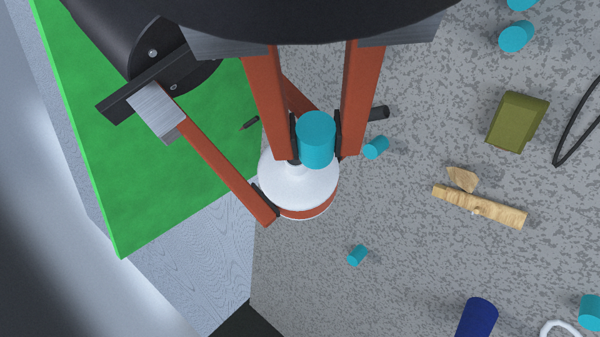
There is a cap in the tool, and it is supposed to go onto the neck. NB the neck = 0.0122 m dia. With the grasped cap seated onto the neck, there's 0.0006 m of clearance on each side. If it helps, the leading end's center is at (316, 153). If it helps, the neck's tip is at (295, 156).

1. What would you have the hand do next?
Move the cap 9.9 mm left and 0.8 mm to the far side. Then slide it straight on.

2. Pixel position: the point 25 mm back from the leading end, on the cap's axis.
(315, 127)

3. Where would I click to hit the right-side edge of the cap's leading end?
(333, 152)

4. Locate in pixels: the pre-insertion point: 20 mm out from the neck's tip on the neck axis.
(293, 138)

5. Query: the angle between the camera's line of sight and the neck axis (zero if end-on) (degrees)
23.2°

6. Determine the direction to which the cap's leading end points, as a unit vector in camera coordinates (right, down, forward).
[0.05, 0.39, 0.92]

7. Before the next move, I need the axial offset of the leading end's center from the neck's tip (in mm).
2.8 mm

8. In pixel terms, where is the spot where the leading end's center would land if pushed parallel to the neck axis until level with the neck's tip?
(316, 155)
